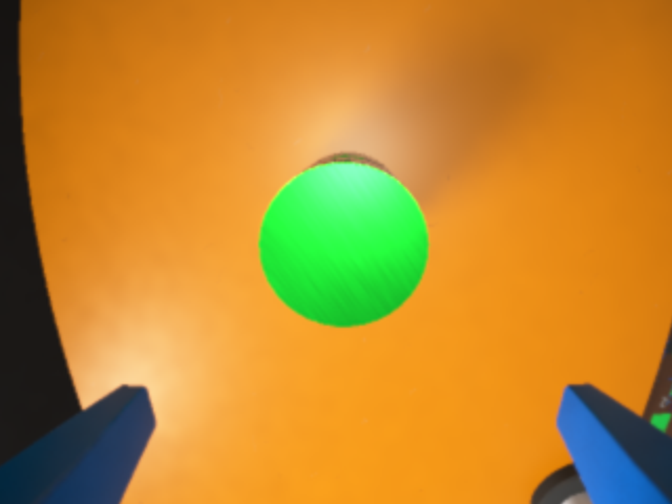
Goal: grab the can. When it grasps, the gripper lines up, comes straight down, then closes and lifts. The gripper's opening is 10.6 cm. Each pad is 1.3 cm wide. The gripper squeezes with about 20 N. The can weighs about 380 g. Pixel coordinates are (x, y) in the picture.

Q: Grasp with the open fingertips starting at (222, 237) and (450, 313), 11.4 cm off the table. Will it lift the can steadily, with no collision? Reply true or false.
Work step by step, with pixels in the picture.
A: Way in: clear.
Between the pads: nothing. They close 0.4 cm short of it.
Answer: false
